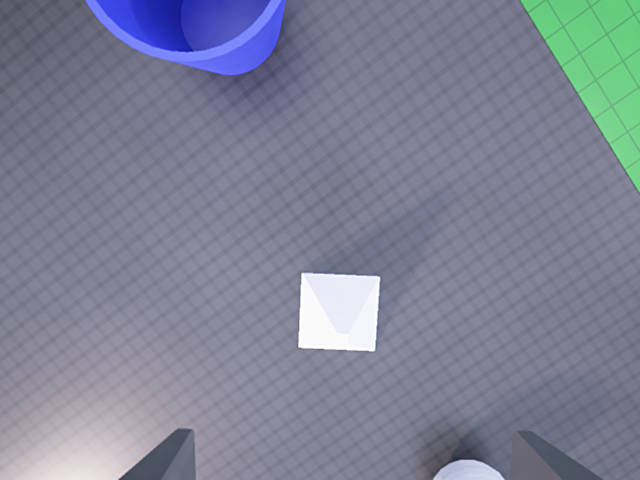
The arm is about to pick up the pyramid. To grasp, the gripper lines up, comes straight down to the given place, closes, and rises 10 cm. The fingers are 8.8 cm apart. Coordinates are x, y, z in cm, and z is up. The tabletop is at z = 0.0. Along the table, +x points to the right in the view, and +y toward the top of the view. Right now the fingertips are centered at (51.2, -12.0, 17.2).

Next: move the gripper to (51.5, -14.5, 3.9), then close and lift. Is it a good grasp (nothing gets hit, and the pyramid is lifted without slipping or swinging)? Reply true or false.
true

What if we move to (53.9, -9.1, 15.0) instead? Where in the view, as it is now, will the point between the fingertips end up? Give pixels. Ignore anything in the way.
(434, 331)

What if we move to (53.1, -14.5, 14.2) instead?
(399, 469)
